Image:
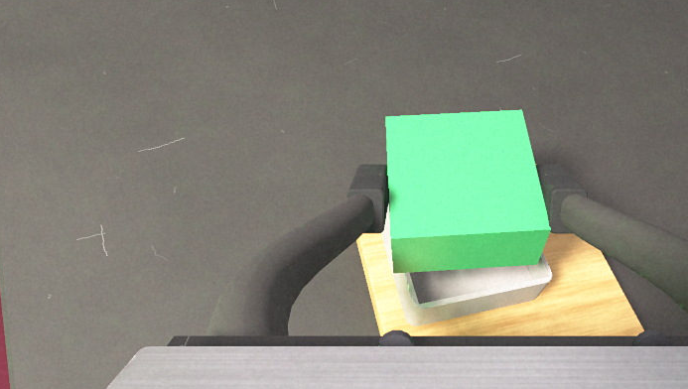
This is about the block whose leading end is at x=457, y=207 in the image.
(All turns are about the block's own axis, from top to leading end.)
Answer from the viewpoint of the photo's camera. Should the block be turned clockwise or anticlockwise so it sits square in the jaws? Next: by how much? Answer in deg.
4° clockwise
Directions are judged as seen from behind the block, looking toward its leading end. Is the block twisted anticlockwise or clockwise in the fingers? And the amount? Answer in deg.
4° anticlockwise
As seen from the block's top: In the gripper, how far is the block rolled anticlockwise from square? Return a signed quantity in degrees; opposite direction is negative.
4
